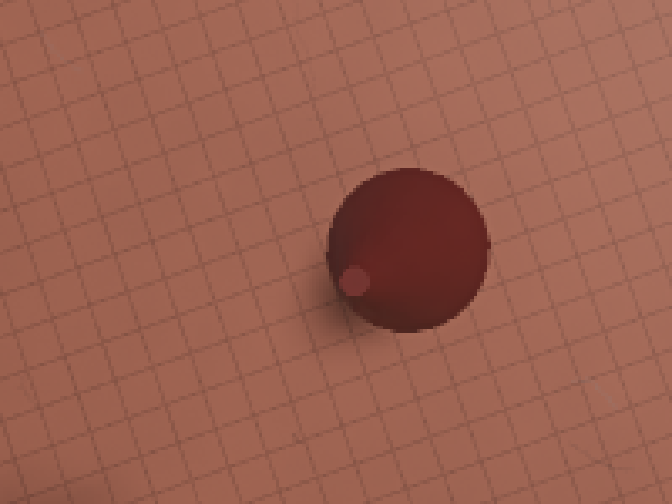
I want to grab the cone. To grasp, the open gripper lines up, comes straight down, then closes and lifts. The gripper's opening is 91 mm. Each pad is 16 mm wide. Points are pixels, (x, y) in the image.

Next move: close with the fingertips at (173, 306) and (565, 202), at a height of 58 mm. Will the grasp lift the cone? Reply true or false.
true
